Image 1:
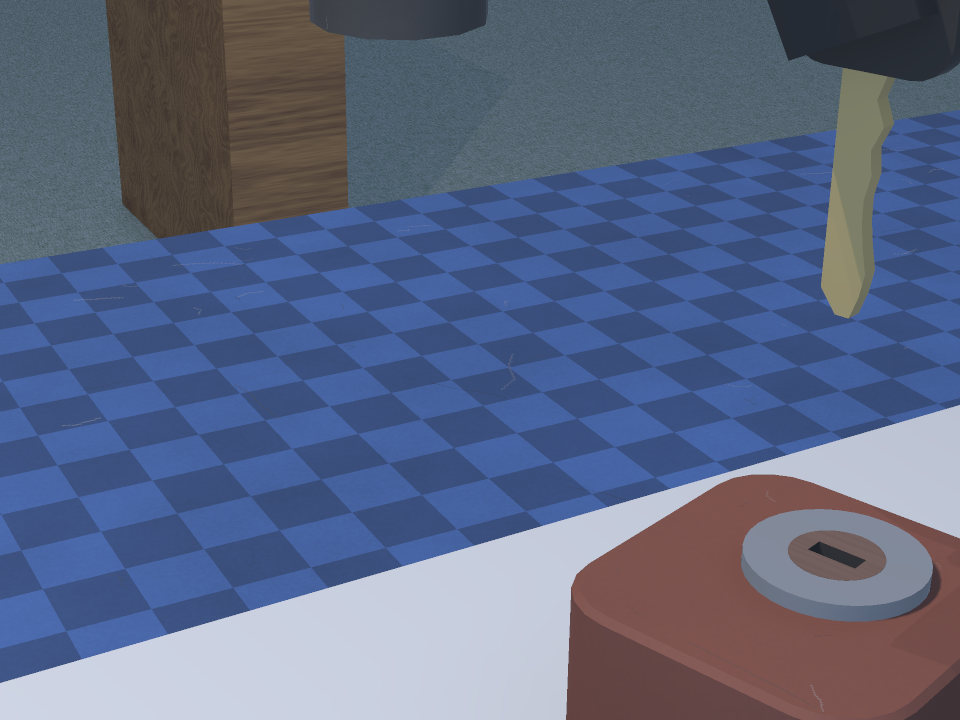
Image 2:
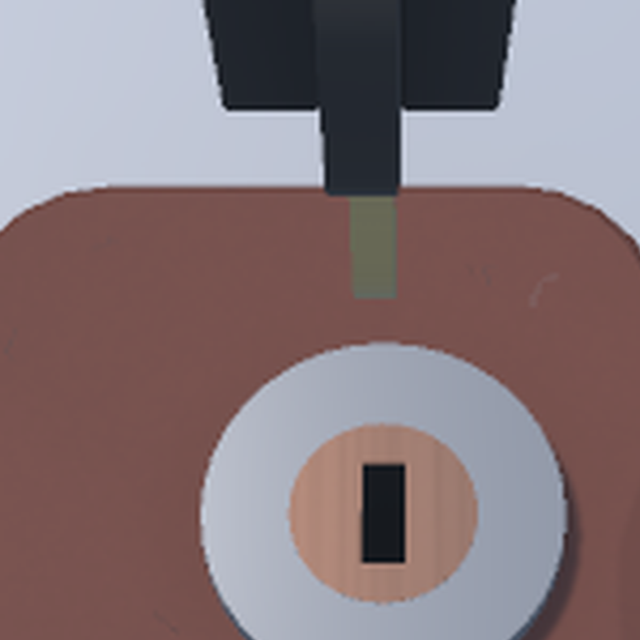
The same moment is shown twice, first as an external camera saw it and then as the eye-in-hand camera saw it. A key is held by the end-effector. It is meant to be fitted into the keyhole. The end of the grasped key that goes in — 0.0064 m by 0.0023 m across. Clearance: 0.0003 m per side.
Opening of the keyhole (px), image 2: (383, 512)
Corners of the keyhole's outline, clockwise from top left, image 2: (361, 462), (404, 462), (405, 562), (361, 562)
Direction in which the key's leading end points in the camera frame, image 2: [0.00, 0.39, 0.92]
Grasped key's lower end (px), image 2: (375, 281)
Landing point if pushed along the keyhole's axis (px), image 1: (820, 548)
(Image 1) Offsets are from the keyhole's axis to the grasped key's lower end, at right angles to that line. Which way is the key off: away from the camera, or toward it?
away
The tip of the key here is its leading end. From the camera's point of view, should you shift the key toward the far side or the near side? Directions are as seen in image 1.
The near side
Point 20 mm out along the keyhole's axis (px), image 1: (853, 414)
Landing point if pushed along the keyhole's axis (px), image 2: (382, 478)
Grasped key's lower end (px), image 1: (846, 313)
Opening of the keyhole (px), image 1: (836, 555)
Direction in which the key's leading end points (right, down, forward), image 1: [-0.01, 0.91, 0.41]
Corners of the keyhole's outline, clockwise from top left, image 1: (807, 549), (819, 541), (866, 560), (855, 569)
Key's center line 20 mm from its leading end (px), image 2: (369, 123)
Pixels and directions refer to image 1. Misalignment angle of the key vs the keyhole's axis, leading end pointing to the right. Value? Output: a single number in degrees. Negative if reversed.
0
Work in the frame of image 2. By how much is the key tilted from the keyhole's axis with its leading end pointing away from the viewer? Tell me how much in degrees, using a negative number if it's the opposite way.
0
